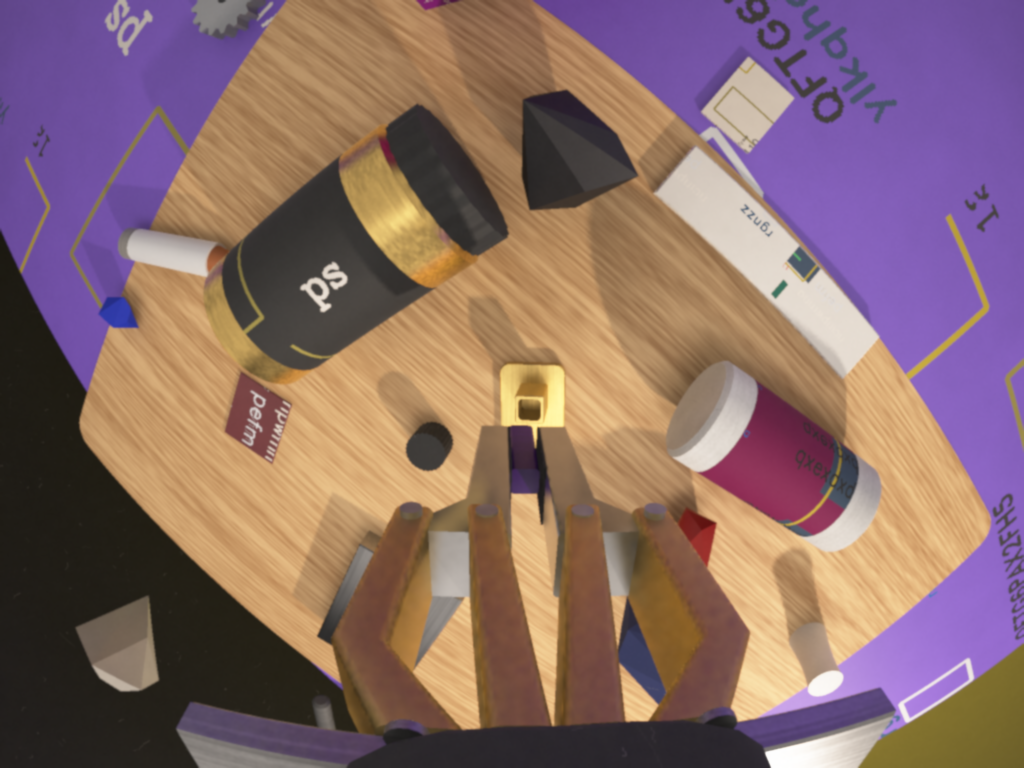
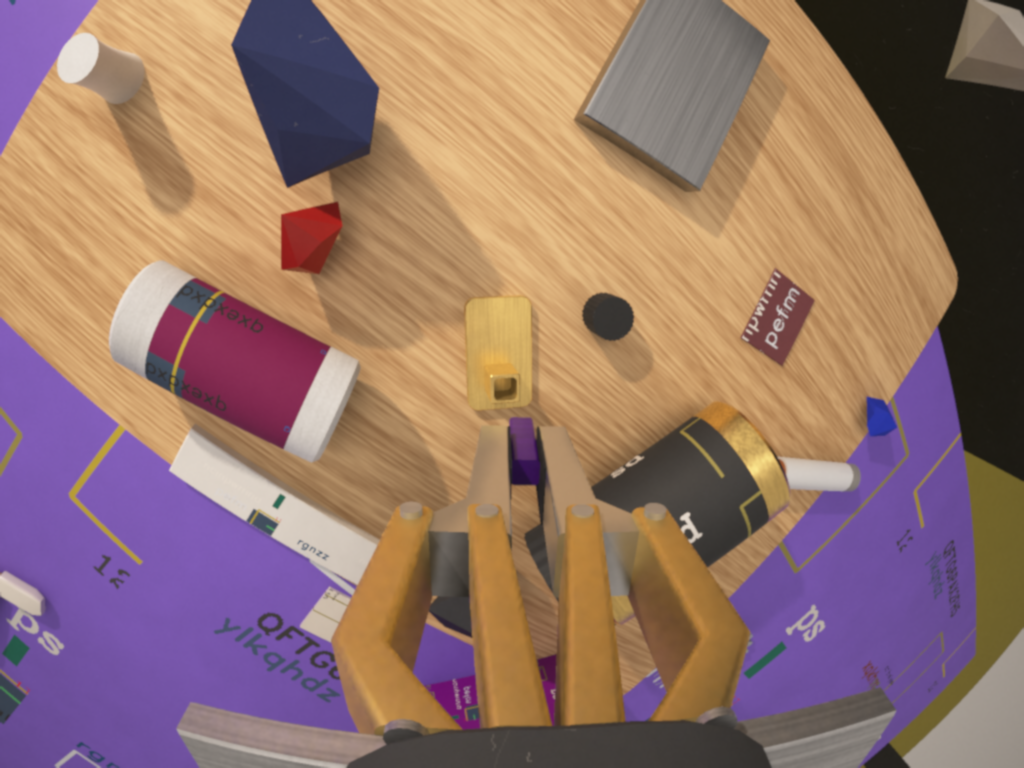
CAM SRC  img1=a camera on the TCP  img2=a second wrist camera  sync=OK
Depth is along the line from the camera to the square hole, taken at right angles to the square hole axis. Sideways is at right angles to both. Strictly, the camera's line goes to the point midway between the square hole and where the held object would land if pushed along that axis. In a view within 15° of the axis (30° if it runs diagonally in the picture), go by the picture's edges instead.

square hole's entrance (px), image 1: (529,409)
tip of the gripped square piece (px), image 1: (520,436)
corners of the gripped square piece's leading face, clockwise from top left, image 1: (508,424), (533,425), (532,447), (508,446)
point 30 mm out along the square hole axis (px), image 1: (518,441)
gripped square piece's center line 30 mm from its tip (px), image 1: (524,479)
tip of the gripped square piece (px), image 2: (520,428)
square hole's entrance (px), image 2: (505,389)
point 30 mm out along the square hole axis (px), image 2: (522,417)
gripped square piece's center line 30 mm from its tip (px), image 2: (524,470)
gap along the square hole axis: 32 mm
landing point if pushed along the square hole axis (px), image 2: (502,396)
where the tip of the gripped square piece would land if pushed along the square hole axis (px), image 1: (532,402)
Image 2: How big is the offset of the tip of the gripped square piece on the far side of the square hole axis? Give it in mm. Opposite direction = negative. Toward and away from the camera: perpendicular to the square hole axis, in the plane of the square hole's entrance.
2
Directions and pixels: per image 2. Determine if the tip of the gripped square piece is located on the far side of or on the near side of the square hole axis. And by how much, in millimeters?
far side, 2 mm
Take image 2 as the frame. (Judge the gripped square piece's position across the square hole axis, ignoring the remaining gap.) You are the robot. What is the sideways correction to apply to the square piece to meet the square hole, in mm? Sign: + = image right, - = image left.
+2 mm
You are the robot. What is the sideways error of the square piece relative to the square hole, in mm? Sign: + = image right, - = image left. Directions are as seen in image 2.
-2 mm
